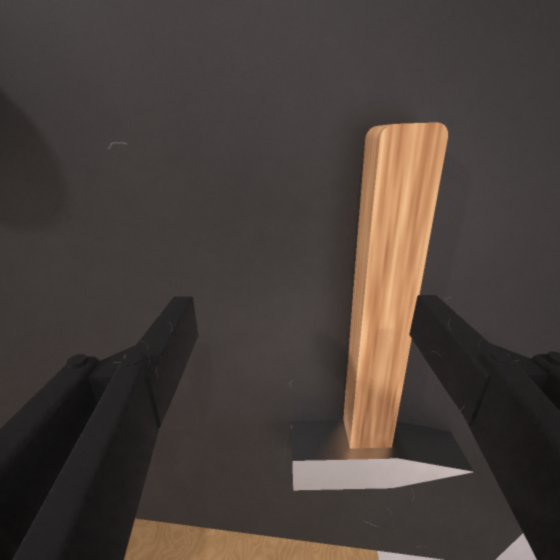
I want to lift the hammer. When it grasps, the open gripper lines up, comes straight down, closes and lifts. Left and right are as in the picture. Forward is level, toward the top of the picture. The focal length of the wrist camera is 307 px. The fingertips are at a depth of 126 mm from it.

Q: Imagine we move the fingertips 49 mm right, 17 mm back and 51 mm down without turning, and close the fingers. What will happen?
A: It swings in the fingers, since they grip too far from its center of mass.

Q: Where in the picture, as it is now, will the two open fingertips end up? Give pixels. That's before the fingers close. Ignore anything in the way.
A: (305, 295) and (457, 294)

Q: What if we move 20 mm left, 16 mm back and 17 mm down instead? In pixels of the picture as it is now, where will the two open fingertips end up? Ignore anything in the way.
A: (166, 327) and (350, 326)

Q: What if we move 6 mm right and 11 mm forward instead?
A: (208, 292) and (433, 291)

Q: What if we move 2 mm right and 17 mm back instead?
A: (204, 351) and (409, 350)

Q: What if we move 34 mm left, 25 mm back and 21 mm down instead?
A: (143, 337) and (319, 336)
